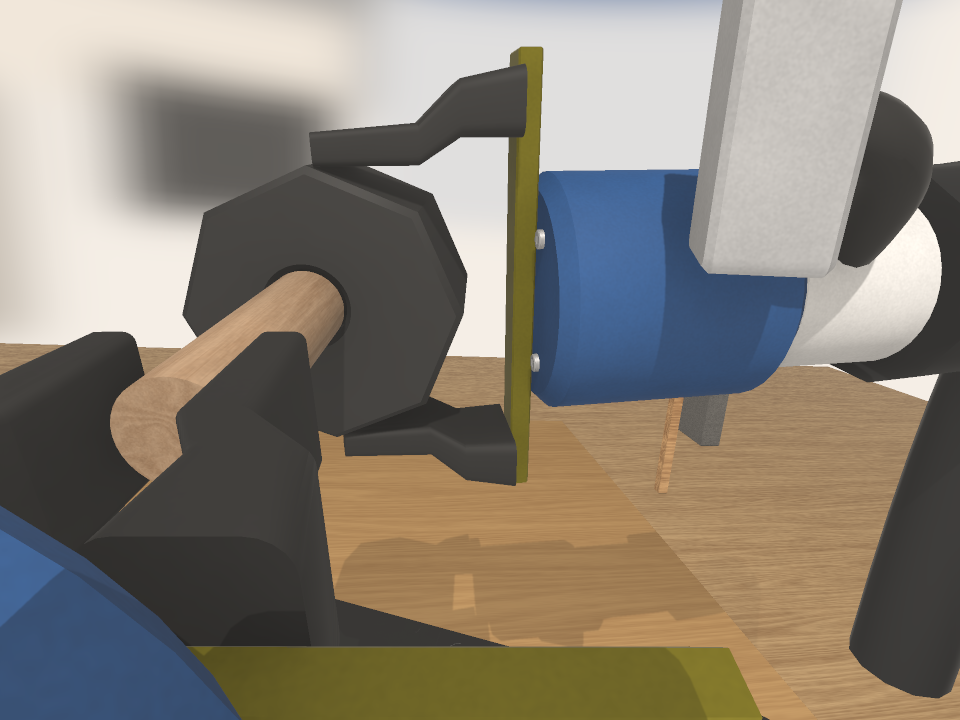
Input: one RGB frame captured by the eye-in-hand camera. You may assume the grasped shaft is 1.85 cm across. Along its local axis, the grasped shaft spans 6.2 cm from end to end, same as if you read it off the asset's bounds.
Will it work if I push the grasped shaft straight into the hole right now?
Yes. It's lined up and straight, so guide it straight in.
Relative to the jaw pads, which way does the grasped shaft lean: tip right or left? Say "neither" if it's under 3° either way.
neither
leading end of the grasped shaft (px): (306, 307)
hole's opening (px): (306, 308)
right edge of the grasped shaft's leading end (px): (344, 307)
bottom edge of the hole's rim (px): (311, 344)
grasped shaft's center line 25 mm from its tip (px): (270, 344)
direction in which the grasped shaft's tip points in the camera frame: [0.00, -0.38, 0.92]
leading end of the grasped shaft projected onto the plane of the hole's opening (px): (306, 307)
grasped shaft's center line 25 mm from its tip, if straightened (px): (270, 344)
